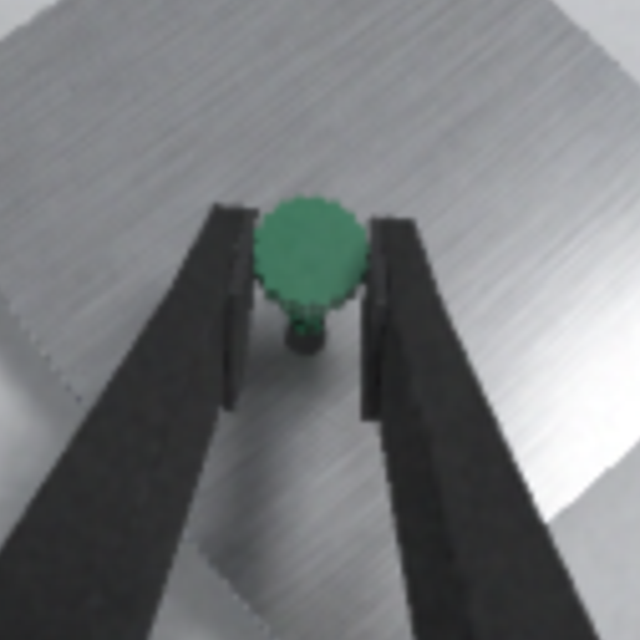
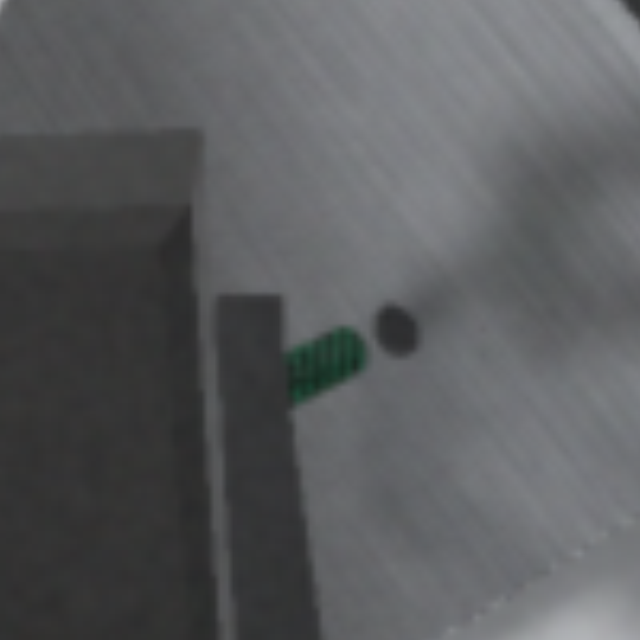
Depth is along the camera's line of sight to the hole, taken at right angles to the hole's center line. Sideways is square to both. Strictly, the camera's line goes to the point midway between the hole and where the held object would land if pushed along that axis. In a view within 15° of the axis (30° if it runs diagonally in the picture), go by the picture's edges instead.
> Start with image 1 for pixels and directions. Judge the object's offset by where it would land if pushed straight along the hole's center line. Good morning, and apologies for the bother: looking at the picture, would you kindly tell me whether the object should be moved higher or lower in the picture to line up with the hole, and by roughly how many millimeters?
Lower, by 1.3 mm
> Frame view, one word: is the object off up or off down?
up
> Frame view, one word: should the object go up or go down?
down
